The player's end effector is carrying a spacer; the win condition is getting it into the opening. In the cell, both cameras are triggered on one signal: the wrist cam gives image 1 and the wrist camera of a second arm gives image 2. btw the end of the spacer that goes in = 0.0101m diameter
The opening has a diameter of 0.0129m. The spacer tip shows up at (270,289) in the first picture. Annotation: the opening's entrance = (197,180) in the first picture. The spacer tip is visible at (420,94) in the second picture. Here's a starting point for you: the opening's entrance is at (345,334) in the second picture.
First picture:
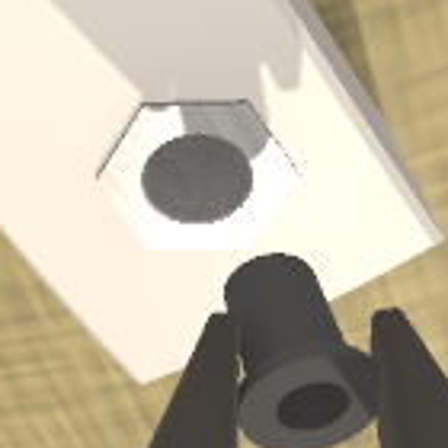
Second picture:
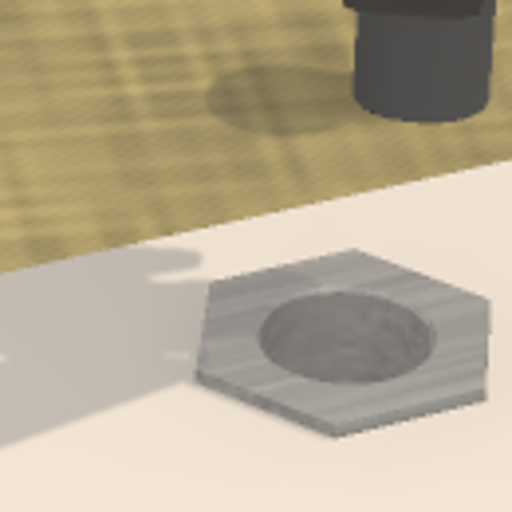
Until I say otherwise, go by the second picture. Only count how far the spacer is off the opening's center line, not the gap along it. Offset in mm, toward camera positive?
-6.8 mm
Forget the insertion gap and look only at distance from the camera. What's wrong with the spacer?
Too far from the camera.
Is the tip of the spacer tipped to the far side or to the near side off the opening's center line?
Near side
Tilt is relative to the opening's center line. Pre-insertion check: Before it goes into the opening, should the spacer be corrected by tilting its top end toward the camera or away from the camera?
Its top end should be tilted 5.3° toward the camera.
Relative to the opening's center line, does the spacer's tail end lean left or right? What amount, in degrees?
Right, 0.5 degrees
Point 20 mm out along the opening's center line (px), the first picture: (205,278)
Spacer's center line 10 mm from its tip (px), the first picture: (291,346)
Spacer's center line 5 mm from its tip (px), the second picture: (424,32)
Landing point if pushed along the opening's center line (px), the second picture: (410,288)
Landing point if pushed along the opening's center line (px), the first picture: (255,208)
